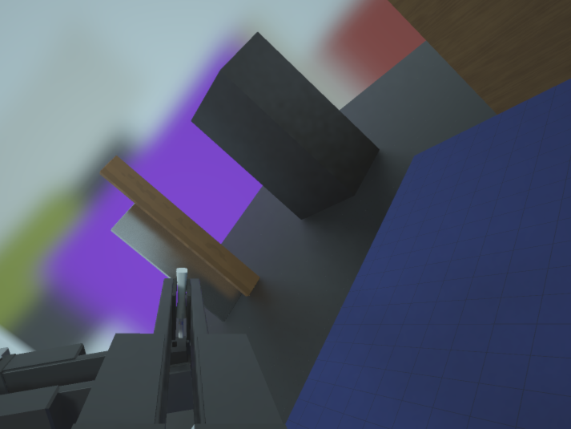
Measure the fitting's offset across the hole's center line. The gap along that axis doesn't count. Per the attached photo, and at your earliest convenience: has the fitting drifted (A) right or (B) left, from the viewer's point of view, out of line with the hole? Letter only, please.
A
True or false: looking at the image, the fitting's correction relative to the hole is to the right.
False
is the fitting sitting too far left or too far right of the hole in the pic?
too far right
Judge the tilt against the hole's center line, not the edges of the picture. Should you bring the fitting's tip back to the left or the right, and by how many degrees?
The right, 7°
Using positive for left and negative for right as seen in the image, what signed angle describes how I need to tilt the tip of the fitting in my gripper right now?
-7°
